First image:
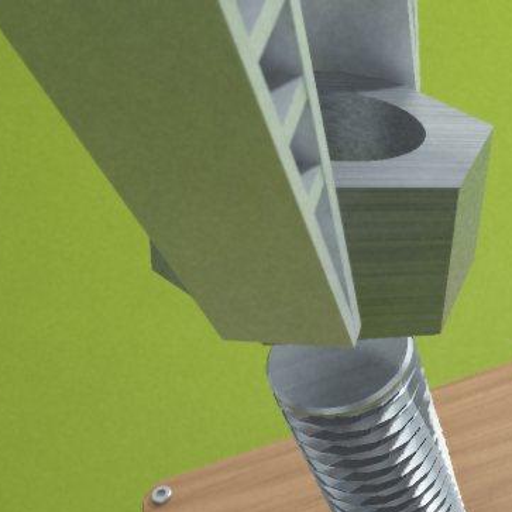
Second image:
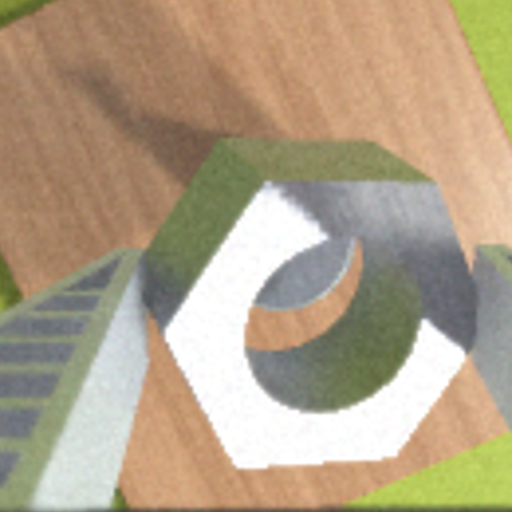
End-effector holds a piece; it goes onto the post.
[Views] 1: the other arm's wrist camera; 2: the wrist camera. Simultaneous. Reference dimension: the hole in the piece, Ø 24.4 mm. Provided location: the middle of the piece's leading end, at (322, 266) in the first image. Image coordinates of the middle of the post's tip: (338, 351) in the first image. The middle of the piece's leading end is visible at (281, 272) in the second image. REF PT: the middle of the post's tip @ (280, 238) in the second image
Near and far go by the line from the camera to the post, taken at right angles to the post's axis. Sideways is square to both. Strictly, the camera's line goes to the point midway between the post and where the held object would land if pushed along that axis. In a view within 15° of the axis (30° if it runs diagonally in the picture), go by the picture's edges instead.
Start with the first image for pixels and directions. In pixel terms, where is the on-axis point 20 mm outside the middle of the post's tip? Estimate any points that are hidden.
(300, 257)

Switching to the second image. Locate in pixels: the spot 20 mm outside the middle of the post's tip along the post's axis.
(282, 254)

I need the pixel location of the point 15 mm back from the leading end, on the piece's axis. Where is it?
(319, 312)

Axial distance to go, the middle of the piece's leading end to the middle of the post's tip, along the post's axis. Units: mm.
18.4 mm

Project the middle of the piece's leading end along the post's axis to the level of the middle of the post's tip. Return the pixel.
(280, 255)

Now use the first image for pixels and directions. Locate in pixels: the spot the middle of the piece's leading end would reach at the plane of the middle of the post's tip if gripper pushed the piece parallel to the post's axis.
(355, 351)

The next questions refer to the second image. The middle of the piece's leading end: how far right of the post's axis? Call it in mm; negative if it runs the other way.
0.0

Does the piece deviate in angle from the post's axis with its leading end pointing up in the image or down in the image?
Up

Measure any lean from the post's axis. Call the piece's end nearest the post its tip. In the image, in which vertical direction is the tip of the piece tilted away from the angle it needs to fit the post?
Up

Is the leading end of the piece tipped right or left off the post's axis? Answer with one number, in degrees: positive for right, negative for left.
-18

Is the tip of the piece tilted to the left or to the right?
The tip is tilted to the left.

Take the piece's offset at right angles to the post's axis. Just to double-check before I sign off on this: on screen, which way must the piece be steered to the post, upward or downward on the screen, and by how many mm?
Upward, 2.7 mm

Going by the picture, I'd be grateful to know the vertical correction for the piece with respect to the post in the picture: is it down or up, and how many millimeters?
Up, 2.7 mm
